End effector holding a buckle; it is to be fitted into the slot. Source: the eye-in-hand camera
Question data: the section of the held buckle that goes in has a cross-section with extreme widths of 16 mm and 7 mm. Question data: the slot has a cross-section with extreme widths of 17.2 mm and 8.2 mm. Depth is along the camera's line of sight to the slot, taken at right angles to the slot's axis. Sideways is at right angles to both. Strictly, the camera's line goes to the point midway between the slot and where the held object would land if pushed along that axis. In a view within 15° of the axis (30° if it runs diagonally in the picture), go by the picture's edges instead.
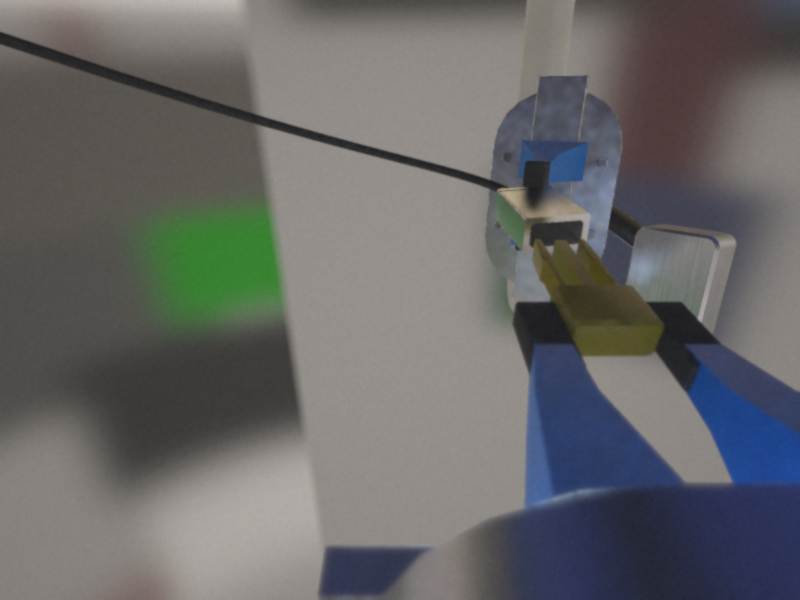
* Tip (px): (557, 249)
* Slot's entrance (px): (556, 233)
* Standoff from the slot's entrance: 12 mm
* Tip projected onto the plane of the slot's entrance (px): (543, 234)
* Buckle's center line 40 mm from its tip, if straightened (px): (628, 321)
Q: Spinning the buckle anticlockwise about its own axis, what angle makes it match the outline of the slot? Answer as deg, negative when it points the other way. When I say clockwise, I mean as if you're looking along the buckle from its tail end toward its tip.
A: 2
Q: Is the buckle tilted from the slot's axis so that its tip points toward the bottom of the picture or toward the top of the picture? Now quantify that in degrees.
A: Up, 6 deg
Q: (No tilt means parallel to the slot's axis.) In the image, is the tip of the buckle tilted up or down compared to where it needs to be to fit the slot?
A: up
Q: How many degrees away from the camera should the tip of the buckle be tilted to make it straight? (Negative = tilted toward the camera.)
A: -3°
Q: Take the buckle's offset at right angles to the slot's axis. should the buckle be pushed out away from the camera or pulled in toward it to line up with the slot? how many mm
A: pushed out away from the camera, 3 mm
